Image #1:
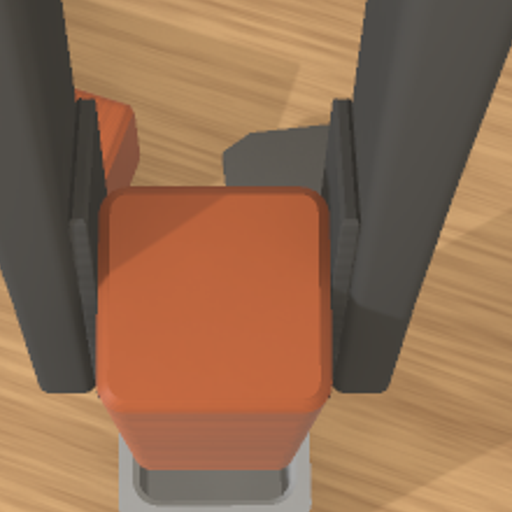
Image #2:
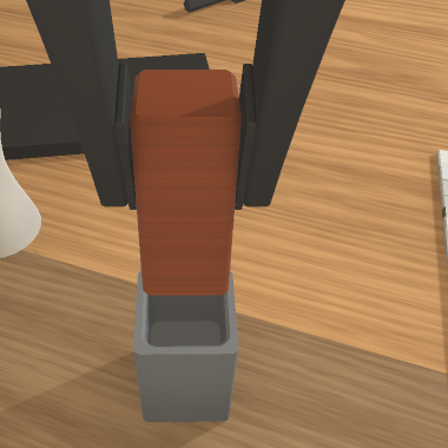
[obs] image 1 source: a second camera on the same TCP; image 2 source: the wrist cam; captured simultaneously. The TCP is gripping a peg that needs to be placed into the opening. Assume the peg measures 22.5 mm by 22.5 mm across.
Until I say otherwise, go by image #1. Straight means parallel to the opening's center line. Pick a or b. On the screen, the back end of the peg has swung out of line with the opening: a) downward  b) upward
a

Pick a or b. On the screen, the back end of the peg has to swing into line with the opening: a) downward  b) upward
b
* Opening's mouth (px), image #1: (214, 425)
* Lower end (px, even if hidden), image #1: (214, 391)
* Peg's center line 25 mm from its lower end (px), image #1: (214, 355)
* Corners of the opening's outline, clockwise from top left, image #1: (139, 354), (287, 353), (291, 498), (138, 500)
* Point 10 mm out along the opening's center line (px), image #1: (214, 408)
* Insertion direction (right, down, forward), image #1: [0.00, 0.26, 0.96]
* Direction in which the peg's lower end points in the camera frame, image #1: [0.00, 0.16, 0.99]
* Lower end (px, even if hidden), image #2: (185, 266)
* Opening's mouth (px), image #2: (185, 309)
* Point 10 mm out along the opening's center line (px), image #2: (185, 289)
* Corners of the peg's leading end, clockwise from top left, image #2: (150, 241), (220, 241), (224, 294), (146, 294)
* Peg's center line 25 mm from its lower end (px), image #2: (185, 195)
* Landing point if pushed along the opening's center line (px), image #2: (185, 308)
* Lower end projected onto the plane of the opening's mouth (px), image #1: (214, 426)
